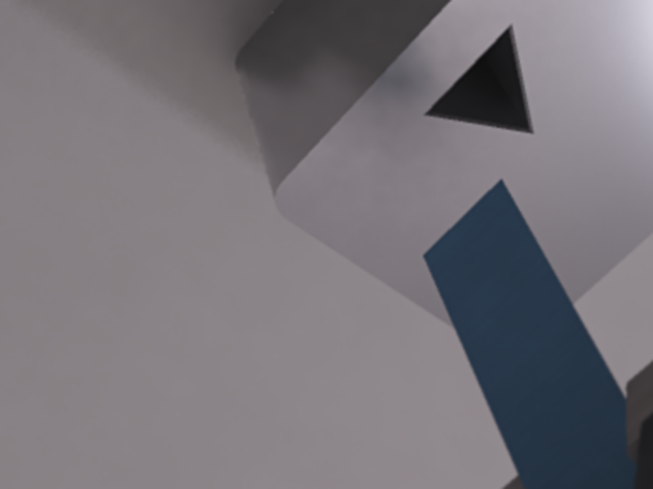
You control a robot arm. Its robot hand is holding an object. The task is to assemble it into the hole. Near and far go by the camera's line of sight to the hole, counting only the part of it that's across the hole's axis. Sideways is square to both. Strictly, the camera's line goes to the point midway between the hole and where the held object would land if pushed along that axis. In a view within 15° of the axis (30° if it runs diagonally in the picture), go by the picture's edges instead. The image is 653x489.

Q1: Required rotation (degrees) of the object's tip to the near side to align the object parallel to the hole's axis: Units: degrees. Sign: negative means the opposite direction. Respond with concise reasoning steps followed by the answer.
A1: If it were straight, the object would be seen about 38° from end-on
It's seen about 38° from end-on
Its back end leans 38 - 38 = 0°
Answer: 0
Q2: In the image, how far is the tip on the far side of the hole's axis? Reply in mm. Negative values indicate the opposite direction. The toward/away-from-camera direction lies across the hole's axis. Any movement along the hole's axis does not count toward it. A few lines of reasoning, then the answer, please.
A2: Tip at (482, 233), hole at (490, 92)
Gap along the axis ≈ 26.2 mm
Pushed straight in, it lands at (436, 143)
Its miss has a component of 16.7 px to the far side
Scale that way ≈ 5.48 px/mm
Offset = 16.7 / 5.48 = 3.0 mm
Answer: 3.0
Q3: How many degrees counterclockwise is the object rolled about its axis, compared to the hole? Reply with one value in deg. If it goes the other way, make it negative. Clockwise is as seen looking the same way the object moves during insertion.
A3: 0
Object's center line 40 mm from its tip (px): (576, 418)
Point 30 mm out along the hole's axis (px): (552, 193)
